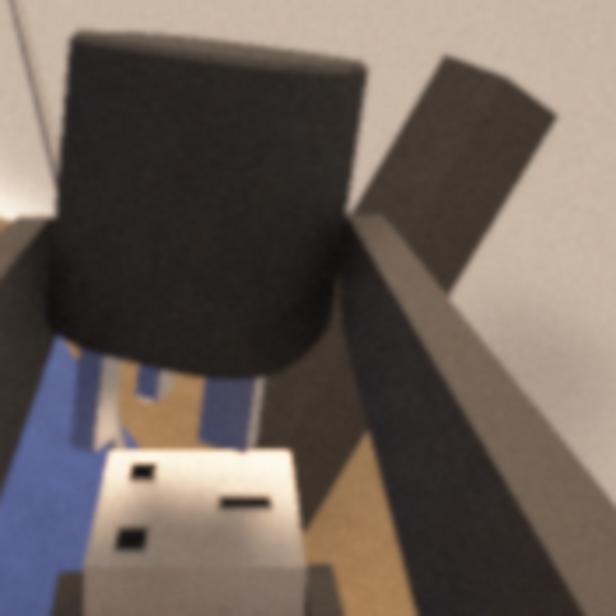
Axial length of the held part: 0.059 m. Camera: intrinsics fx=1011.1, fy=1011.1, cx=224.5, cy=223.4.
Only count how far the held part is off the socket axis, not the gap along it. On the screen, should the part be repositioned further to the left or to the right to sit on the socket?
It should be repositioned further to the right.

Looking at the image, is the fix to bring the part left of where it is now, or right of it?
The fix is to bring it right.

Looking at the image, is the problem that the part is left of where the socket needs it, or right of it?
It's left of it.

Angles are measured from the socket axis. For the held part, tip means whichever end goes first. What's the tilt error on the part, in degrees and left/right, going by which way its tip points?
7° left

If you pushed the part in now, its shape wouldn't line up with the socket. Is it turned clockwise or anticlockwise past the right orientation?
It's turned clockwise past it.

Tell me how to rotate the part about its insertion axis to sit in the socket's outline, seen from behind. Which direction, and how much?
Counterclockwise, 20 degrees
